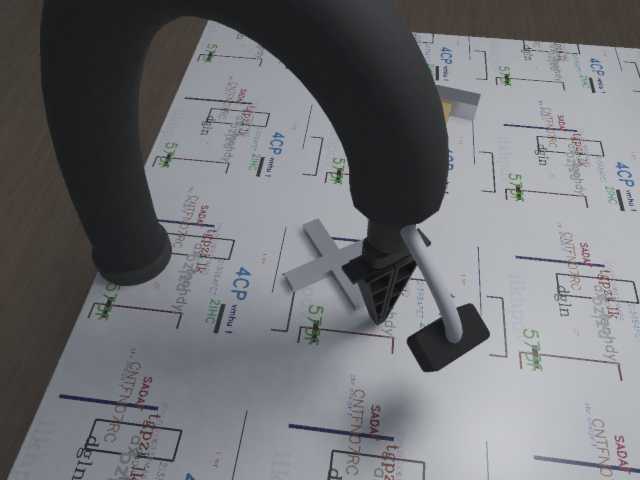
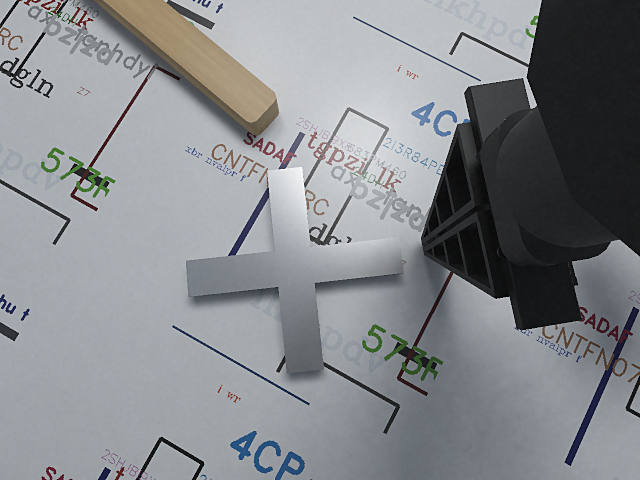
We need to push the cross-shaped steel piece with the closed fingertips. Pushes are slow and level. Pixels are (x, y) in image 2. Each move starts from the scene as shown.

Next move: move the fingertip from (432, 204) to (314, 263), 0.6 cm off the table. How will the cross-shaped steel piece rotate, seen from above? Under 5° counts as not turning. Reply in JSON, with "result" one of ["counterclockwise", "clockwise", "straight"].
{"result": "clockwise"}

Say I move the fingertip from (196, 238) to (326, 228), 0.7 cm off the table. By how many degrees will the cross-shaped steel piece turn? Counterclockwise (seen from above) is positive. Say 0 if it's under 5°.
-30

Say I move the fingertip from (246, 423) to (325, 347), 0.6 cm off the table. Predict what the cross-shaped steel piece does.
It slides, and turns counterclockwise by about 20° (seen from above).

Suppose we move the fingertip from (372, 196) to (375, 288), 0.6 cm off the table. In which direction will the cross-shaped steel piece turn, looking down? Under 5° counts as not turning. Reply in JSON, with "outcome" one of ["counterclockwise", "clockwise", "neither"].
{"outcome": "clockwise"}

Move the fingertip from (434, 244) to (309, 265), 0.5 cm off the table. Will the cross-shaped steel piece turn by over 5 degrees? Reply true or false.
false

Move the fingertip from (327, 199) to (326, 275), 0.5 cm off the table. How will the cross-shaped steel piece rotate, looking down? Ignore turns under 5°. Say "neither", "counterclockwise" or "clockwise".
clockwise

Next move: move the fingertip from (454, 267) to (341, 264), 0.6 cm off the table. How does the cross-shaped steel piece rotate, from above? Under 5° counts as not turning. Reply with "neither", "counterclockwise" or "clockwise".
neither

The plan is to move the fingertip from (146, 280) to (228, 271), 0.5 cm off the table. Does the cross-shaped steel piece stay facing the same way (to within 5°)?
Yes.

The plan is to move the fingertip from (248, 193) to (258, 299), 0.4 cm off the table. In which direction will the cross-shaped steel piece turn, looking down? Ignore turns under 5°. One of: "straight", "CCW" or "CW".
CCW

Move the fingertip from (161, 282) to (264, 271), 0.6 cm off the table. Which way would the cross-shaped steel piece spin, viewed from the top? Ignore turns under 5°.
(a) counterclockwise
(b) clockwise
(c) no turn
c
